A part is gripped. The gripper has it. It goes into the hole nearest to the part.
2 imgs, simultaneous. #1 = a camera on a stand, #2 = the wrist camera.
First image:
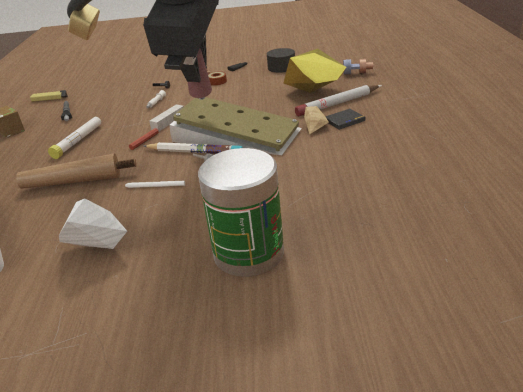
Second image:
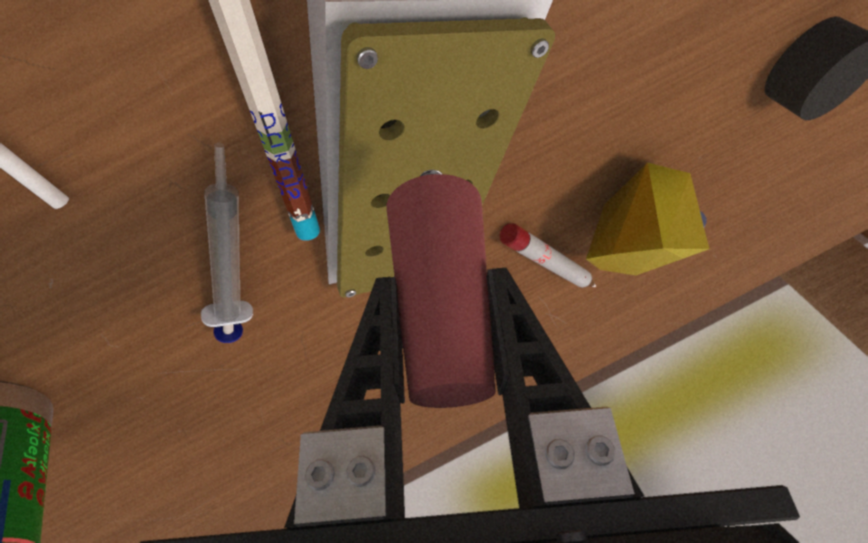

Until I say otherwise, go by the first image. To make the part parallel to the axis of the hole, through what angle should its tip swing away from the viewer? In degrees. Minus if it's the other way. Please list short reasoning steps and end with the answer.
If it were straight, the part would be seen about 64° from end-on
It's seen about 49° from end-on
Its rear end leans 64 - 49 = 15° toward the viewer, so its tip points away from the viewer
Answer: -15
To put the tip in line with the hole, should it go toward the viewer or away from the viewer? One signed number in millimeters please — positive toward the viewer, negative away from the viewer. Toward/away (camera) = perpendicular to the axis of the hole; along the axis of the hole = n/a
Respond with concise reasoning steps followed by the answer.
The first image: tip at (201, 97), hole at (201, 116)
The second image: tip at (431, 177), hole at (391, 130)
Let g be the gap along the axis, d the offset away from the first image's camera, and s the offset to the right in the first image
s ≈ 0.5 mm
In the first image it looks 23.6 mm out along the axis: 0.88 g + 0.48 d = 23.6
In the second image it looks 5.1 mm across the axis (right is positive): 1.0 d + 0.06 s = 5.1
Solving: g = 24.1 mm, d = 5.1 mm
Answer: 5.1
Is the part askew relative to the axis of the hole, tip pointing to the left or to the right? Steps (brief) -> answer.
Tip at (201, 97)
20 mm back along its center line: (199, 85)
If it were straight, that would be at (201, 82)
The difference has a component of 2.4 px to the left
At about 0.83 px/mm, that's 2.4 / 0.83 = 2.9 mm
Its rear end leans asin(2.9 / 20) = 8° that way, so its tip points to the right
Answer: Right
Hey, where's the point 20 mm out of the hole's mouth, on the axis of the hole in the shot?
(201, 102)
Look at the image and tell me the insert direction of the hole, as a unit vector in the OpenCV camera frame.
[-0.06, 0.80, 0.60]
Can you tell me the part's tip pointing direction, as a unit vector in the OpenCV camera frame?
[0.07, 0.61, 0.79]
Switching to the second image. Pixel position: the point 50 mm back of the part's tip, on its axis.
(445, 324)
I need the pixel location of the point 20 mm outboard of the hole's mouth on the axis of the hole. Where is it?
(411, 174)
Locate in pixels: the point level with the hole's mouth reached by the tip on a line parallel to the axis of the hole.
(405, 124)
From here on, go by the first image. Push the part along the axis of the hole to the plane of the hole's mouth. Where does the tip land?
(202, 114)
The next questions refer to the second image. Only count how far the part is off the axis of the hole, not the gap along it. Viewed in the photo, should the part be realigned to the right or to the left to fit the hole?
Left
